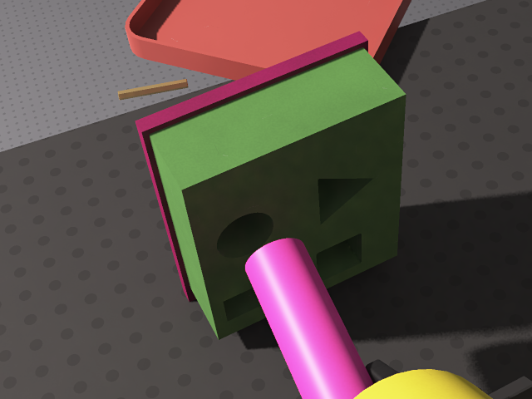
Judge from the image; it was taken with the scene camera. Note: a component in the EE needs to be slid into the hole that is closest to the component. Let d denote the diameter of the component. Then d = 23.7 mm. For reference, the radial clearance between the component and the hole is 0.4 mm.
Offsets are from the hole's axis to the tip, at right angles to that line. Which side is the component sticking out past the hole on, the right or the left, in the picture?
right
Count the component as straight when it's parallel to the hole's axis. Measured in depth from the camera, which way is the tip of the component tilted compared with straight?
Toward the camera
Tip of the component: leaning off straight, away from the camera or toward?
Toward
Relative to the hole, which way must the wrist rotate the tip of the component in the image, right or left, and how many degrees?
Left, 6.4 degrees
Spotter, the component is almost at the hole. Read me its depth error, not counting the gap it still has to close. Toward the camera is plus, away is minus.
+6.2 mm
